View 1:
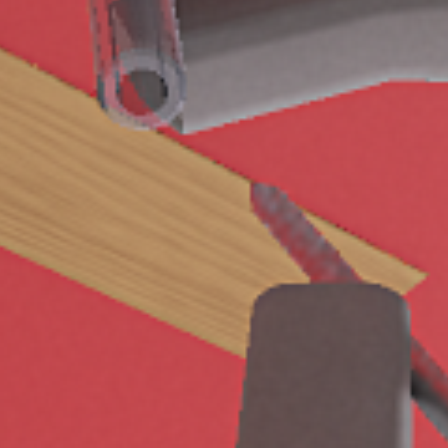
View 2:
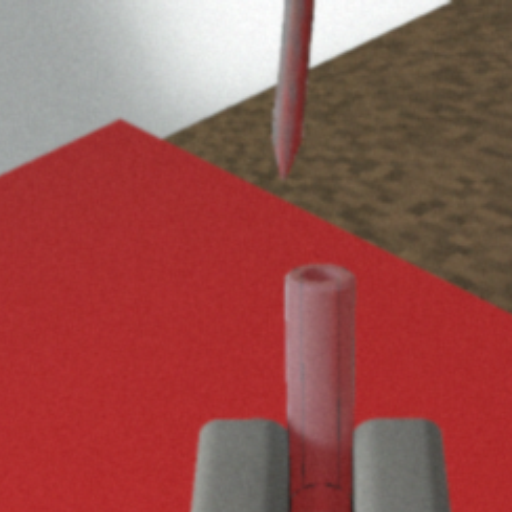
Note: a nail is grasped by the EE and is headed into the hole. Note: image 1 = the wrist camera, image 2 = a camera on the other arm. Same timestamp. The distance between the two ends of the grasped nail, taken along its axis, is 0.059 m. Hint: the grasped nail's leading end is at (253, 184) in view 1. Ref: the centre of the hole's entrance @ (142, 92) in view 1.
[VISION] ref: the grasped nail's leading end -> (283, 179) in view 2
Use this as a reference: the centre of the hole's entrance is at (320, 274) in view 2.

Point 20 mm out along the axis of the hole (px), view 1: (161, 242)
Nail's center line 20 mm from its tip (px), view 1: (355, 302)
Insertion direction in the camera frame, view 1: [-0.18, -0.55, 0.82]
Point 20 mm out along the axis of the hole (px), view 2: (319, 26)
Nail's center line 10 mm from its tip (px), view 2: (294, 54)
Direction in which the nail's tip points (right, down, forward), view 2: [-0.10, 0.73, 0.67]
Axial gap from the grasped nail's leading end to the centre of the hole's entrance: 9.9 mm
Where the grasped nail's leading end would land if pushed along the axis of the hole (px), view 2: (285, 300)
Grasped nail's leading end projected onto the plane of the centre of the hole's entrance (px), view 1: (238, 114)
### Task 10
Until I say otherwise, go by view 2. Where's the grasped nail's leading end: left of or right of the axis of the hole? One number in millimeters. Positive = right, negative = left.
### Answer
-2.9
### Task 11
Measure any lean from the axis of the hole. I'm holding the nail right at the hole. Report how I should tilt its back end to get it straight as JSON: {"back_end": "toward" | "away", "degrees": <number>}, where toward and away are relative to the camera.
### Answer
{"back_end": "away", "degrees": 12}
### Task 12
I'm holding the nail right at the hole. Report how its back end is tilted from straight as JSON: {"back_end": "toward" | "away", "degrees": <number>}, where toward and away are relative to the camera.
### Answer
{"back_end": "toward", "degrees": 12}
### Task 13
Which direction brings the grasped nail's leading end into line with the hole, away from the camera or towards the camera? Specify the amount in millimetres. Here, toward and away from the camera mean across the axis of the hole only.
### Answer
5.9 mm away
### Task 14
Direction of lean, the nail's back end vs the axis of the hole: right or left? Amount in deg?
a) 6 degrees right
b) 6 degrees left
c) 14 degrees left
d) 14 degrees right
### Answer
a
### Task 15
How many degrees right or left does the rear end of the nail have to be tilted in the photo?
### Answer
6° left.
